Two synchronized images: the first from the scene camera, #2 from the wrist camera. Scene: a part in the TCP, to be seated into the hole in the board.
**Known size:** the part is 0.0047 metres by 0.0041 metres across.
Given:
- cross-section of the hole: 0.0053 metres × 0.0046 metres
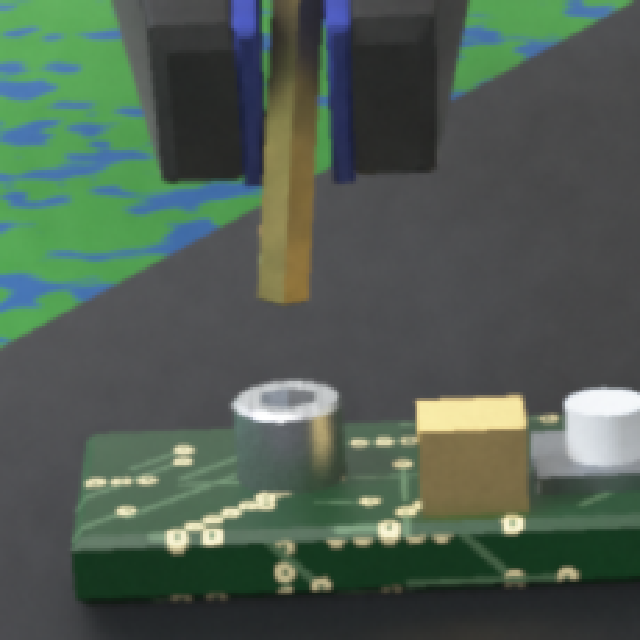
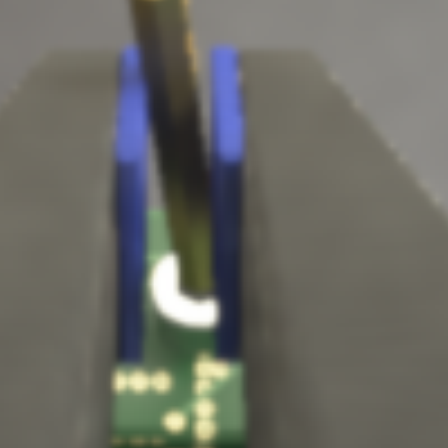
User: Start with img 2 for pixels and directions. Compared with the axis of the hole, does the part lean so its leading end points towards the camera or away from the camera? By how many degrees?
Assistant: towards, 6°

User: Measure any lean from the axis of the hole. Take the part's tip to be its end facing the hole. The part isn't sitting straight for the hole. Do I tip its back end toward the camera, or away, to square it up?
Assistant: Toward

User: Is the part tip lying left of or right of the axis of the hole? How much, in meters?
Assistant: right, 0.0001 m

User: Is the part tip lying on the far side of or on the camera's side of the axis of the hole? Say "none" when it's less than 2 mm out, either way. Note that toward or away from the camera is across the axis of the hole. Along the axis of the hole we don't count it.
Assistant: camera's side

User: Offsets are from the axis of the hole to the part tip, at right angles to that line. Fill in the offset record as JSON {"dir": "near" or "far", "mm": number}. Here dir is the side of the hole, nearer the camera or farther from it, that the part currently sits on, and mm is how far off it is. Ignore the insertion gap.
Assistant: {"dir": "near", "mm": 3.5}

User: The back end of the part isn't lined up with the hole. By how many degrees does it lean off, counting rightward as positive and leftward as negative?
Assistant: -6°

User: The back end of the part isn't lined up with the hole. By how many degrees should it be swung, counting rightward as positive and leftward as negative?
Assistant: +6°

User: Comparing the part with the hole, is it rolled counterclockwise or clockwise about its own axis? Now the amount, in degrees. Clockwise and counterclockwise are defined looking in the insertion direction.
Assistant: 0°

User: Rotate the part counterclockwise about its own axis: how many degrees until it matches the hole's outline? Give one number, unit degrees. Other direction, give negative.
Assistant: 0

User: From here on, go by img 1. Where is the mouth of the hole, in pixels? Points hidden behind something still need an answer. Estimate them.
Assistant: [287, 397]

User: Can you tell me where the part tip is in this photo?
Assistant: [282, 296]

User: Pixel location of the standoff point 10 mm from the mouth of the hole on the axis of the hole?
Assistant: [281, 279]

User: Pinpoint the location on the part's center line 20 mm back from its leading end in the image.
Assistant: [294, 59]

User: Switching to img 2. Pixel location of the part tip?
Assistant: [199, 275]

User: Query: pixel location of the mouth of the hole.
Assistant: [198, 283]

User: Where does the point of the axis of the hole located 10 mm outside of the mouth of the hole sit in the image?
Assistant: [199, 229]

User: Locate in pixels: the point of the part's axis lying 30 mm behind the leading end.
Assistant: [165, 47]

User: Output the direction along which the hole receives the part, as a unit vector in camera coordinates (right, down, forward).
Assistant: [0.00, 0.67, 0.75]

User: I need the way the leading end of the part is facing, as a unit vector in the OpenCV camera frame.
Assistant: [0.10, 0.73, 0.67]

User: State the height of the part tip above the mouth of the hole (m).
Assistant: 0.0075 m

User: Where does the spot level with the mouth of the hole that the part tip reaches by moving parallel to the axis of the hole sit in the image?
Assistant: [198, 315]

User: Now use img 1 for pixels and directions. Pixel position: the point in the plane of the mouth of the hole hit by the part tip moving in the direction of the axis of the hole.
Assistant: [287, 384]

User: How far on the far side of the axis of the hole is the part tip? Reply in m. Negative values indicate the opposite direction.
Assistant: 0.0035

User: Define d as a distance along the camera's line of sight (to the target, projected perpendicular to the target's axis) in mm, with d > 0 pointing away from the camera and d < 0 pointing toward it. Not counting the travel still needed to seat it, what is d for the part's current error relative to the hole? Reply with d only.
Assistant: 3.5
